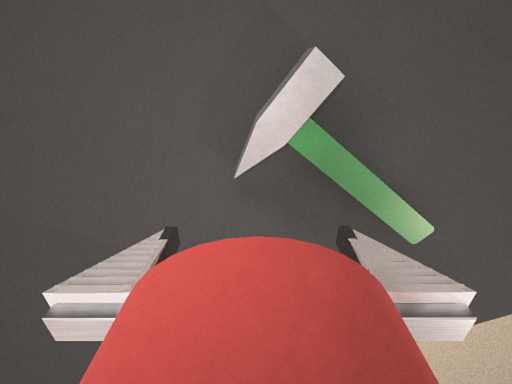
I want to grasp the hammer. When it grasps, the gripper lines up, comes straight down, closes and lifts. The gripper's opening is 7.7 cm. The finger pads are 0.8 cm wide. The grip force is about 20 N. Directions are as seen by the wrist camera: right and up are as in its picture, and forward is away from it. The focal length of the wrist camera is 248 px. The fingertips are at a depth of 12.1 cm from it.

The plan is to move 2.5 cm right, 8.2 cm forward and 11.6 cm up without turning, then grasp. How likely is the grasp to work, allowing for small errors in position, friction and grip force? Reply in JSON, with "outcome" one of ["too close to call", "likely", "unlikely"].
{"outcome": "unlikely"}

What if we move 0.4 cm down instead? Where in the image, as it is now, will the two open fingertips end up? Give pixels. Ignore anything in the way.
[179, 242] and [336, 242]

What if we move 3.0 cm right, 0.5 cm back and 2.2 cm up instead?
[238, 189] and [402, 188]

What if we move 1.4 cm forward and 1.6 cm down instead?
[187, 258] and [328, 258]

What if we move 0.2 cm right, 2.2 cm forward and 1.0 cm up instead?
[194, 210] and [327, 210]
